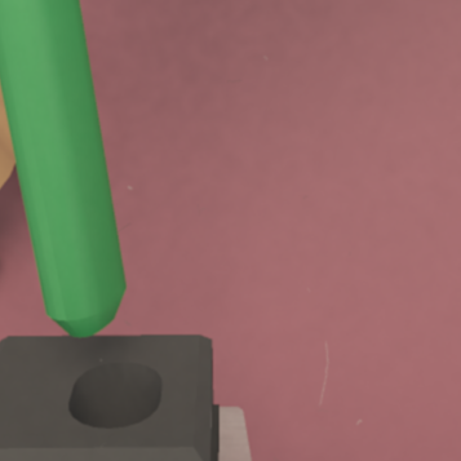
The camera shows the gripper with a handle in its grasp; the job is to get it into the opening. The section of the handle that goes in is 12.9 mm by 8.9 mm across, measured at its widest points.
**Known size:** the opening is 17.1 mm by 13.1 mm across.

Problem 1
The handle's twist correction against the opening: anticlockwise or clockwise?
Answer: The twist correction is anticlockwise.
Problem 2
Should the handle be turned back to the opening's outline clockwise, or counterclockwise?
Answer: counterclockwise
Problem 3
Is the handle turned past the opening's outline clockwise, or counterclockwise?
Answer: clockwise
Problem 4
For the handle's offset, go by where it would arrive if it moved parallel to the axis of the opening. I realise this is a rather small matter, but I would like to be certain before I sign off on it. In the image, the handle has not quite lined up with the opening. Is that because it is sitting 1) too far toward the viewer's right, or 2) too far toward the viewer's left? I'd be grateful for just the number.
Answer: 2
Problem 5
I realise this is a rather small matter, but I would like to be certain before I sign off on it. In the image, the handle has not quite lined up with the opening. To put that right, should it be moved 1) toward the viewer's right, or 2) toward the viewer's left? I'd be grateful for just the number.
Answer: 1
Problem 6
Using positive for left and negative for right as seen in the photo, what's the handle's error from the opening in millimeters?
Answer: +3 mm
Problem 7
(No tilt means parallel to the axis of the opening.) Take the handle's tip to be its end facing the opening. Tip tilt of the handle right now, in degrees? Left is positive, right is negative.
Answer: -5.9°
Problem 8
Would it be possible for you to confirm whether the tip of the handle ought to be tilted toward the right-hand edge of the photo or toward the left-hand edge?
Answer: It ought to be tilted toward the left-hand edge.
